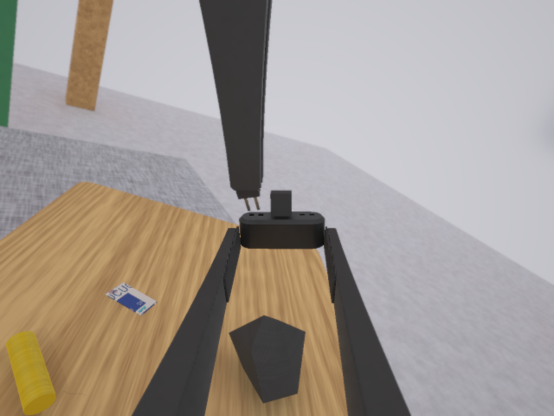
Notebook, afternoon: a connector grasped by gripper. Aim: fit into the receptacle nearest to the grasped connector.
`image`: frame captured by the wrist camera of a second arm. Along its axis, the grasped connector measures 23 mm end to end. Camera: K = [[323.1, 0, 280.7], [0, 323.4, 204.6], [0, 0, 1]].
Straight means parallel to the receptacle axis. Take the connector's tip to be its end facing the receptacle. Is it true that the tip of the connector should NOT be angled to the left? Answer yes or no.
no
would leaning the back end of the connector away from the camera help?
yes
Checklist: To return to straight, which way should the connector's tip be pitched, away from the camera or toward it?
The tip should be pitched 18° toward the camera.
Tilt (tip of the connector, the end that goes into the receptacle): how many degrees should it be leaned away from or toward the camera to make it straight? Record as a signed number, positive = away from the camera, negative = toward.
-18°
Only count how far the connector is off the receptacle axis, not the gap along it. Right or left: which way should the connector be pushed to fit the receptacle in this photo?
It should be pushed to the right.
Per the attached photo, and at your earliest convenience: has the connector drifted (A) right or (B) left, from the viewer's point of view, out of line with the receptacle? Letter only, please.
B
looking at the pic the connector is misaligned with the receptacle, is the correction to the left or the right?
to the right
